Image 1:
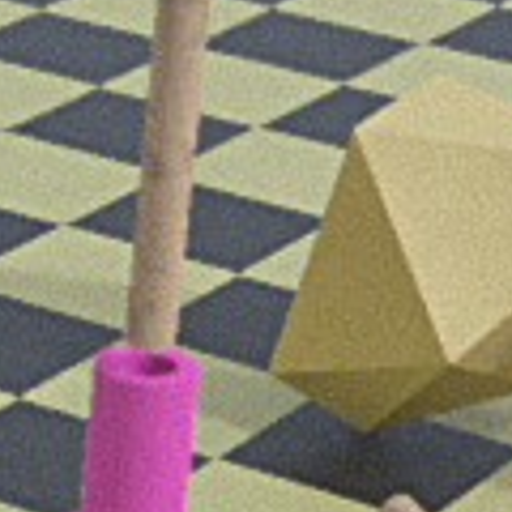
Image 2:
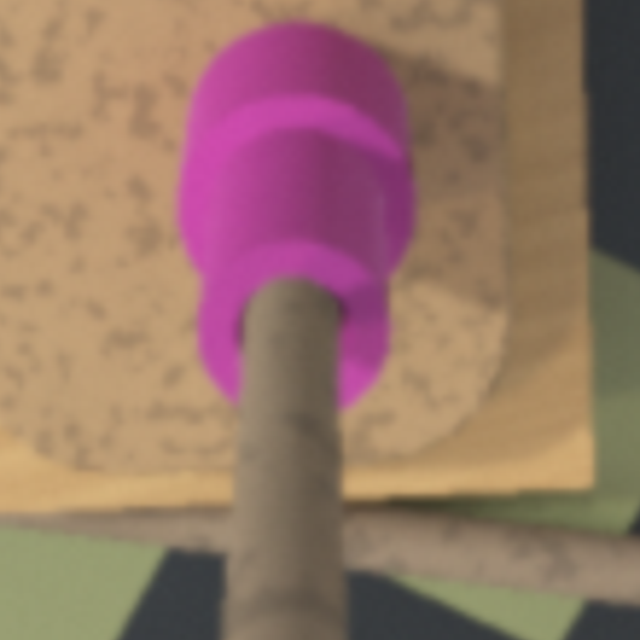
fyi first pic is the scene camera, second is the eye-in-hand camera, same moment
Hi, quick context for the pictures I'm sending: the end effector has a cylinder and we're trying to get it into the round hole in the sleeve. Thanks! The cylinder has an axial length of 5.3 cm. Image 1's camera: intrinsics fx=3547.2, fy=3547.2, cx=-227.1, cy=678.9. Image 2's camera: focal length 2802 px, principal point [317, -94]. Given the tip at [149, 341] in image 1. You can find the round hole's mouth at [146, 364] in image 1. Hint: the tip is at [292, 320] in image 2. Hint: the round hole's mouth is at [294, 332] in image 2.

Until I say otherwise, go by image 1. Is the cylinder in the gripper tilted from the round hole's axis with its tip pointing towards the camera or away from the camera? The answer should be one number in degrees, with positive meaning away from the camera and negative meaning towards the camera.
1
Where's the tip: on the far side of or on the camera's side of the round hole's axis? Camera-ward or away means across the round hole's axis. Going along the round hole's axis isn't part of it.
camera's side
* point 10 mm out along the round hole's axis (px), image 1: [156, 270]
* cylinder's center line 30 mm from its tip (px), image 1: [178, 50]
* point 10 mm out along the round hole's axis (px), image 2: [292, 410]
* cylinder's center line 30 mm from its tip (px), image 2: [285, 581]
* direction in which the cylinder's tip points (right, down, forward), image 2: [0.00, -0.23, 0.97]
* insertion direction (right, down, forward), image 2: [0.00, -0.25, 0.97]
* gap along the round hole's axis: 3.3 mm
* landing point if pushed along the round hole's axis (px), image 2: [292, 296]
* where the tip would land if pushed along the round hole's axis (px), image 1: [146, 372]
